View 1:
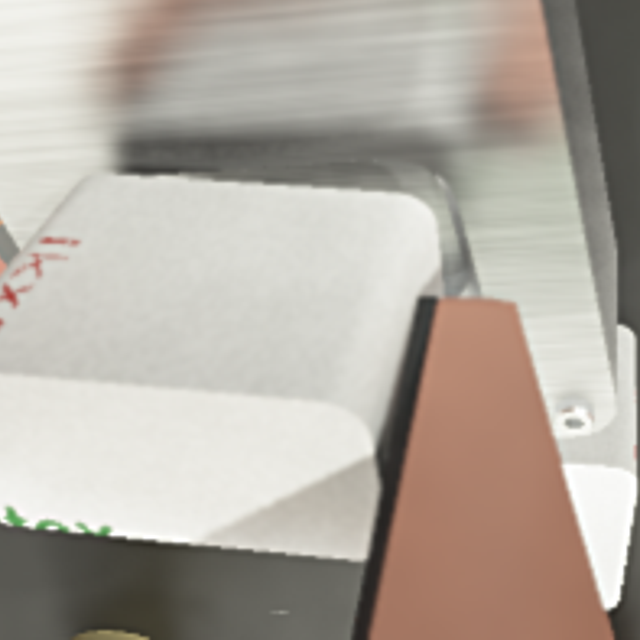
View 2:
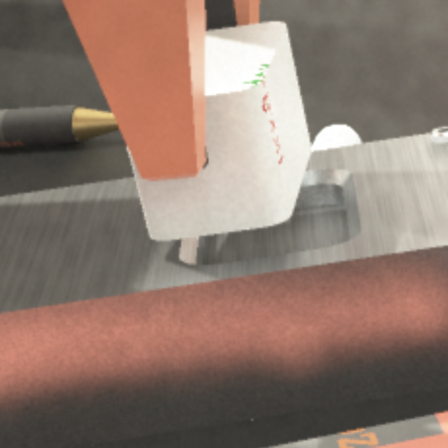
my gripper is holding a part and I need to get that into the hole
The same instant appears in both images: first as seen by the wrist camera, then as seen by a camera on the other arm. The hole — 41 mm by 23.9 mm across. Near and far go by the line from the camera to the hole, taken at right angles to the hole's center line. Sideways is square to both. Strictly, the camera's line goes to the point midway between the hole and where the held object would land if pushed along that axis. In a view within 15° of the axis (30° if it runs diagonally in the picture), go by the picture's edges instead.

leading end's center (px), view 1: (264, 259)
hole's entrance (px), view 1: (278, 258)
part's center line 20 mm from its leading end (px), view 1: (162, 455)
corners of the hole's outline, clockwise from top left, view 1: (71, 195), (429, 170), (472, 316), (148, 334)
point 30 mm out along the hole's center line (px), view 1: (145, 571)
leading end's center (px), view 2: (234, 190)
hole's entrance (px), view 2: (270, 213)
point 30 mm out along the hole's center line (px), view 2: (236, 25)
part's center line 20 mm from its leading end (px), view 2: (206, 68)
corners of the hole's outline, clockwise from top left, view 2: (200, 190), (340, 169), (349, 240), (191, 264)
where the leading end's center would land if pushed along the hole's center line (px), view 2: (239, 215)
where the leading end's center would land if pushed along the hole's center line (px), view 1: (278, 226)
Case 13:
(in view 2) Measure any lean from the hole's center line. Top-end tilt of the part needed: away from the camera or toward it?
The top end needs tilting 2.6° away from the camera.
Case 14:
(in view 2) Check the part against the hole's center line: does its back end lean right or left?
left
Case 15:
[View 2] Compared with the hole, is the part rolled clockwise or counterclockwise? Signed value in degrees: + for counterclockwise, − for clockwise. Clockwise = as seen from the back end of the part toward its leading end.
-7.4
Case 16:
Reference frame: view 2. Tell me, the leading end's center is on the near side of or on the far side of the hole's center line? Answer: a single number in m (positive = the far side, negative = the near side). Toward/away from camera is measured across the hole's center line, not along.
0.002
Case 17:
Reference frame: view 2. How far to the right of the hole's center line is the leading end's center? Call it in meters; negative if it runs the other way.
-0.005
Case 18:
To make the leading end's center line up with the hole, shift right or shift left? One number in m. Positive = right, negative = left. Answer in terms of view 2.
0.005
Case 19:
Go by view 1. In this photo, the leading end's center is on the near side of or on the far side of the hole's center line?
near side
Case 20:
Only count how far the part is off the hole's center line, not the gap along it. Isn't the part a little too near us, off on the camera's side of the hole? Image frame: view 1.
Yes
